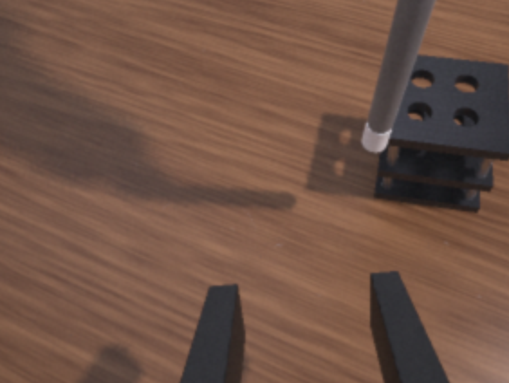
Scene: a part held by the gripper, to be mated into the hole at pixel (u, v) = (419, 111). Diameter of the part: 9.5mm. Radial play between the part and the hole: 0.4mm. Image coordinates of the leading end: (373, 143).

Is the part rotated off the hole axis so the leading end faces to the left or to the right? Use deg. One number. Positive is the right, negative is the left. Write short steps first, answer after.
Leading end at (373, 143)
50 mm back along its center line: (402, 45)
If it were straight, that would be at (387, 41)
The difference has a component of 16.1 px to the right
At about 3.5 px/mm, that's 16.1 / 3.5 = 4.6 mm
Its tail end leans asin(4.6 / 50) = 5° that way, so its leading end points to the left
So: -5
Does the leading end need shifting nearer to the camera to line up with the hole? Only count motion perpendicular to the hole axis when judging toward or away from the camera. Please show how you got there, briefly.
Leading end at (373, 143), hole at (419, 111)
Gap along the axis ≈ 4.8 mm
Pushed straight in, it lands at (372, 150)
Its miss has a component of 46.6 px nearer to the camera
Scale that way ≈ 1.98 px/mm
Offset = 46.6 / 1.98 = 23.5 mm
So: no
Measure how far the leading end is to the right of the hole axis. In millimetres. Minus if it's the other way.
-15.3
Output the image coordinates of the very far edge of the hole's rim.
(421, 102)
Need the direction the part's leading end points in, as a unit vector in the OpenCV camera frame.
[-0.06, 0.49, 0.87]
